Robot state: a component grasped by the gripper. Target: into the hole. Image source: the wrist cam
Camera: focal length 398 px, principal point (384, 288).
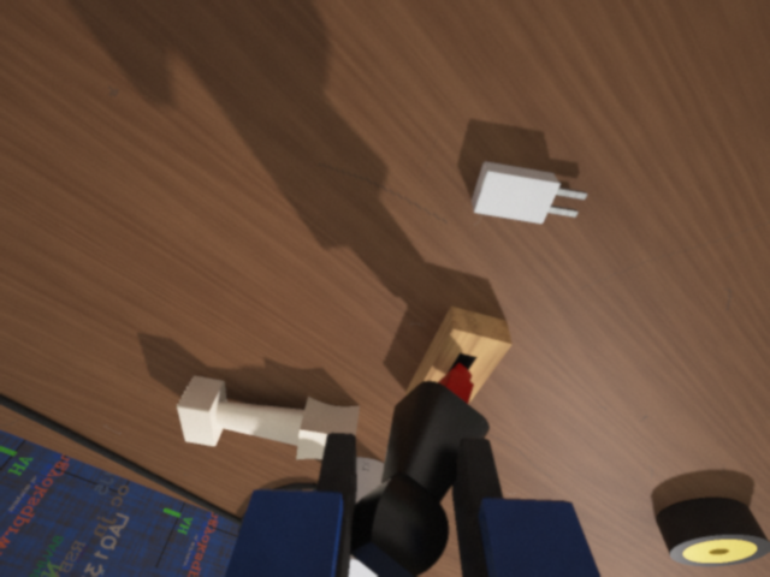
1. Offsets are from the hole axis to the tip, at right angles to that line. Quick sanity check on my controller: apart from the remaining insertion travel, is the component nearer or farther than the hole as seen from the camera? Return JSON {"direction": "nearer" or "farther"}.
{"direction": "farther"}
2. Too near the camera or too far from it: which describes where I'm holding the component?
Too far from it.
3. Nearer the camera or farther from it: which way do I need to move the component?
Nearer the camera.
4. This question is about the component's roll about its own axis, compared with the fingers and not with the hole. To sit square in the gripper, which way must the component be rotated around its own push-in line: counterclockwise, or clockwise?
It must be rotated counterclockwise, by 29 degrees.
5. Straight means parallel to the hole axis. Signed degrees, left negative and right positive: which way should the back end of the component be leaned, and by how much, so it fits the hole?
+18°
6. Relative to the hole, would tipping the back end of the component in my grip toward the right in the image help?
Yes
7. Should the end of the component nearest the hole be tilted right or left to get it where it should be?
left
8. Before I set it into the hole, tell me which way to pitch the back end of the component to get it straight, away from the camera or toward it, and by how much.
Away from the camera by 10°
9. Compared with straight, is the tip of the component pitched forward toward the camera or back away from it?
The tip is pitched back away from the camera.
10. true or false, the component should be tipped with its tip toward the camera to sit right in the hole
true
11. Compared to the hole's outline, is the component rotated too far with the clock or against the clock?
with
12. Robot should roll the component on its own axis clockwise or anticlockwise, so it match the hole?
anticlockwise
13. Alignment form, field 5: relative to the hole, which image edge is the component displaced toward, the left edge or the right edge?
Left edge
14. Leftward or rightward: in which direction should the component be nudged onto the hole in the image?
Rightward
